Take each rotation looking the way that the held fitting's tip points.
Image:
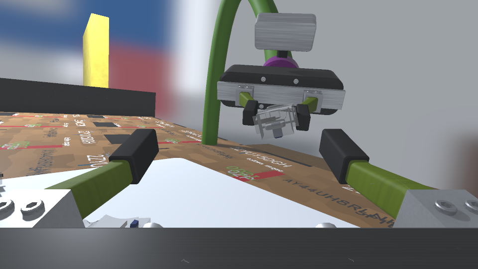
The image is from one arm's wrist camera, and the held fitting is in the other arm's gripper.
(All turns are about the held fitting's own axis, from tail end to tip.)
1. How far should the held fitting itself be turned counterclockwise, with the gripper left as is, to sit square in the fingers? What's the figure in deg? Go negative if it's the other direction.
18

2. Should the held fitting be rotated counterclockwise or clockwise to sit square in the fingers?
counterclockwise
